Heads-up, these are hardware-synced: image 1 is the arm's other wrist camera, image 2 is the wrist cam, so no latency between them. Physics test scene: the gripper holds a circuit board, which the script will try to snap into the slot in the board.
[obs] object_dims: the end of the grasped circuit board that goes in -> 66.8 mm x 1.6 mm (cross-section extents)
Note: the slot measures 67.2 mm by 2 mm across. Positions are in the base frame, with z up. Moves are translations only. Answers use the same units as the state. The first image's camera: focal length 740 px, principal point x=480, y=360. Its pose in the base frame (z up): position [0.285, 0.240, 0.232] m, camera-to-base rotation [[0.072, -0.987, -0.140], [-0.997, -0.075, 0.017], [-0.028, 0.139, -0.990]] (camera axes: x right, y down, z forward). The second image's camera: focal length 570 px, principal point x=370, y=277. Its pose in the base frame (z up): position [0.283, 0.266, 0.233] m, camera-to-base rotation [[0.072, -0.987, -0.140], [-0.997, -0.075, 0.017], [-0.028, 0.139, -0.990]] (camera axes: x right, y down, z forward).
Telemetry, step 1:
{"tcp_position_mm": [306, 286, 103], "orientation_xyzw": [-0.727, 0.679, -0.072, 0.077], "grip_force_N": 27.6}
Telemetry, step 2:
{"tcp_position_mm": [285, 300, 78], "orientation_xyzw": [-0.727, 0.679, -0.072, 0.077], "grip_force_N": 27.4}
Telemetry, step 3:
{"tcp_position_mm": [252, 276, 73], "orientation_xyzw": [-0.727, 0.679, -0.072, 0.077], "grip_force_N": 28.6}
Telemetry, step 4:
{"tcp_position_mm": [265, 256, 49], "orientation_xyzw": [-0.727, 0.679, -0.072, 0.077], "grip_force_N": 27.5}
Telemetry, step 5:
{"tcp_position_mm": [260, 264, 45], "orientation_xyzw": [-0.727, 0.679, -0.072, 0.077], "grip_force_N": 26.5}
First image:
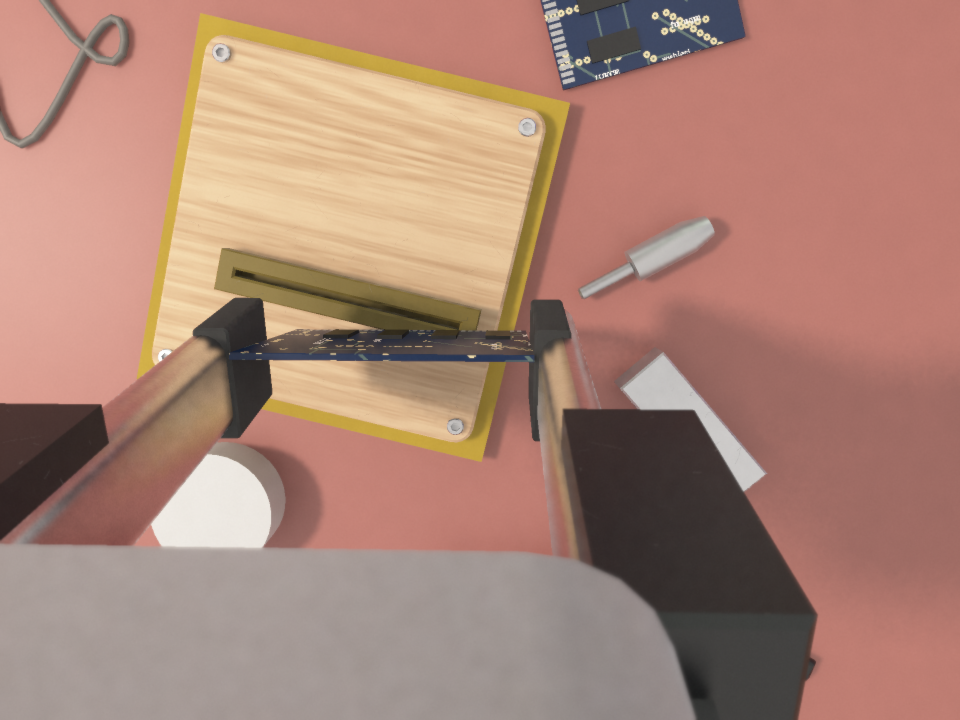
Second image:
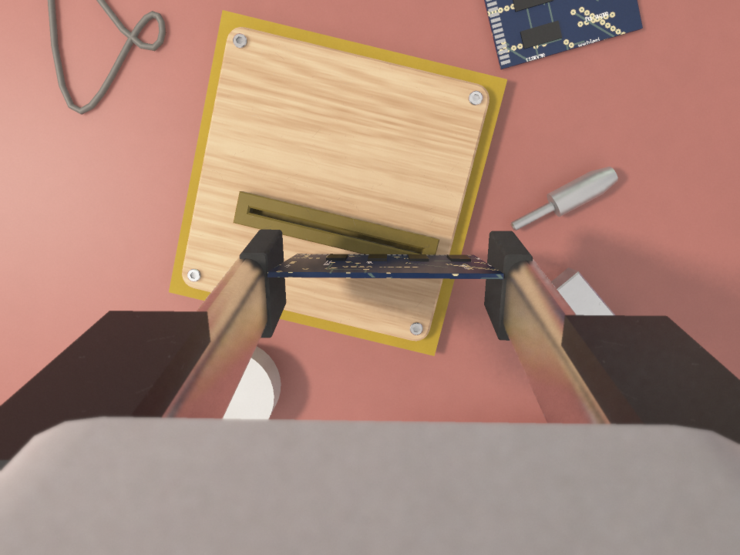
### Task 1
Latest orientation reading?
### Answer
[-0.727, 0.679, -0.072, 0.077]
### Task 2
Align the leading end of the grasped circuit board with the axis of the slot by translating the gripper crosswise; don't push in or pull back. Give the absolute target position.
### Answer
[268, 283, 45]
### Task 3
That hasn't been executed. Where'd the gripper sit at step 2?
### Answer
[285, 300, 78]
